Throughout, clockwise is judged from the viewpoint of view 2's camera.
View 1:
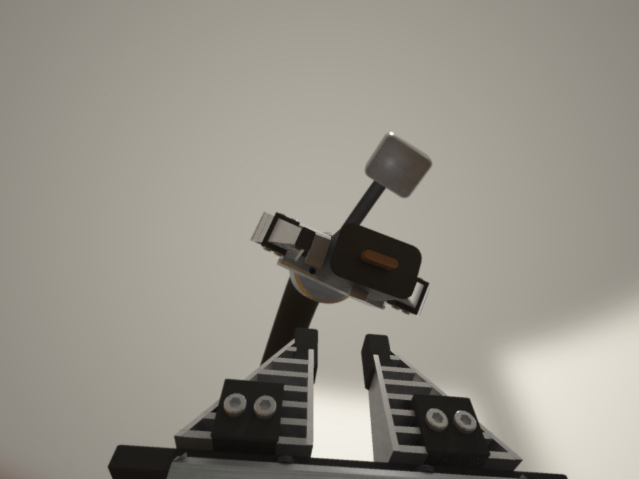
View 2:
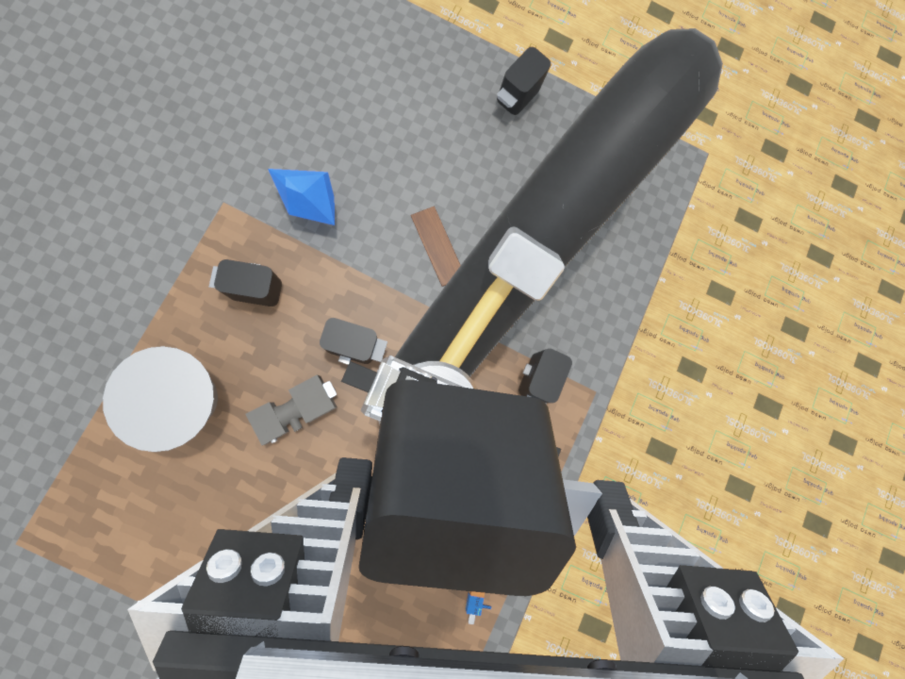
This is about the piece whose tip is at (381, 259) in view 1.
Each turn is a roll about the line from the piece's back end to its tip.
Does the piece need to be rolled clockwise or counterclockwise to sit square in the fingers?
Counterclockwise
